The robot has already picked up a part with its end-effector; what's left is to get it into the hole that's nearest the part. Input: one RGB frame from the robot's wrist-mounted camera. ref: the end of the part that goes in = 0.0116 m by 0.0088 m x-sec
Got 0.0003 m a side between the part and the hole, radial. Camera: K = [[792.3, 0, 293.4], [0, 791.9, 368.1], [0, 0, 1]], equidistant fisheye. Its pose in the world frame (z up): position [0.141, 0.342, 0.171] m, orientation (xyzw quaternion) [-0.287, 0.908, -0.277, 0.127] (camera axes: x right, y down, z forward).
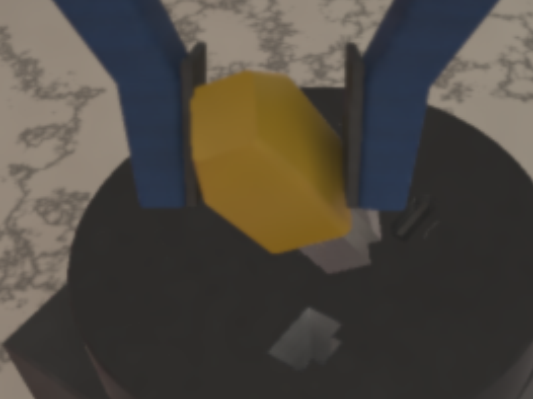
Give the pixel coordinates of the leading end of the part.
(345, 234)
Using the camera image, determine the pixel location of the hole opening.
(304, 338)
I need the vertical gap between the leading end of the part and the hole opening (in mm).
25.2
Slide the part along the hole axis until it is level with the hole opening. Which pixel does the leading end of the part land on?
(348, 335)
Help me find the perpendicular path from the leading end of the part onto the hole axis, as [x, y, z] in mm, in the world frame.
[6.1, 4.7, 0.0]
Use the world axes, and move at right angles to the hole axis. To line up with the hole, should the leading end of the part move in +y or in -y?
+y
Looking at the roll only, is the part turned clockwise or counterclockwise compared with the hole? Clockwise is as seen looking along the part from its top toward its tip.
Counterclockwise
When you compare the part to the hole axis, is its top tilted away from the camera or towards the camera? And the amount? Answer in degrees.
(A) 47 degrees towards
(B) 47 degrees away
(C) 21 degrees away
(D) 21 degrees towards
D
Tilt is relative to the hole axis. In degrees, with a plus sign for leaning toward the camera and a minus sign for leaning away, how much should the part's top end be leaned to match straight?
-21°
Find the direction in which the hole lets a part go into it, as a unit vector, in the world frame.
[0.00, 0.00, -1.00]
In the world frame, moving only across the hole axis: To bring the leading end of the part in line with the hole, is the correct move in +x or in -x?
+x
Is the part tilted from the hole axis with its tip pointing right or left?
Right
